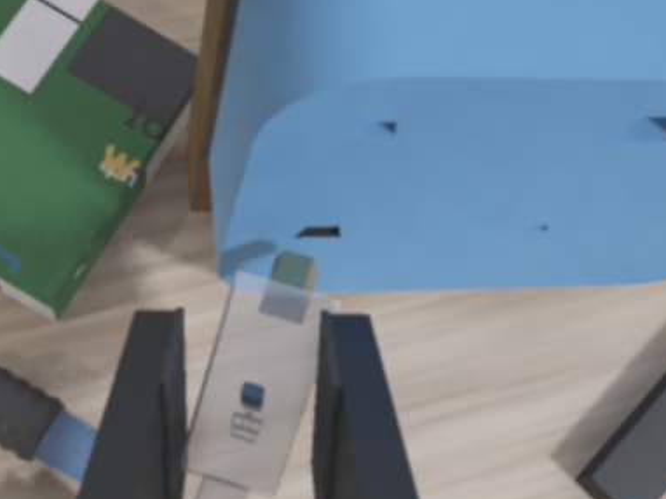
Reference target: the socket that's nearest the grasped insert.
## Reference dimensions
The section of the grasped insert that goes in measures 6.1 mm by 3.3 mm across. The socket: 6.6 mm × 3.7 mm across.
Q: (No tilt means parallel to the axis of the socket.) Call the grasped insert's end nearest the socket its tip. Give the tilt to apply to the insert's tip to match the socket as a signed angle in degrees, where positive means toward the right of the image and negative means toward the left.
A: -21.0°

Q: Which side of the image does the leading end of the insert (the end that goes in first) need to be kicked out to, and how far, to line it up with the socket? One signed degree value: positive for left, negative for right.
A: 21.0°

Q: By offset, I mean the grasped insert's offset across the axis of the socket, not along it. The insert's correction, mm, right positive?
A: 3 mm

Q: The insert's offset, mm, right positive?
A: -3 mm

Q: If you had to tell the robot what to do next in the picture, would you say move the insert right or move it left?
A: I'd say move it right.

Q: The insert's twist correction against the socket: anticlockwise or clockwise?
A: The twist correction is clockwise.

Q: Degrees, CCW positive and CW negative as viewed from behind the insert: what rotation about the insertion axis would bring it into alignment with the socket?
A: -8.0°

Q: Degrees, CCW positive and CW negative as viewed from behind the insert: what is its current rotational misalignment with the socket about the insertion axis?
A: 8.0°

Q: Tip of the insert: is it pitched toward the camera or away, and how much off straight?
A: Away, 4.4°

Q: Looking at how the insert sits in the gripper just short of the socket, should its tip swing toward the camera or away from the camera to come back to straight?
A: Its tip should swing 4.4° toward the camera.
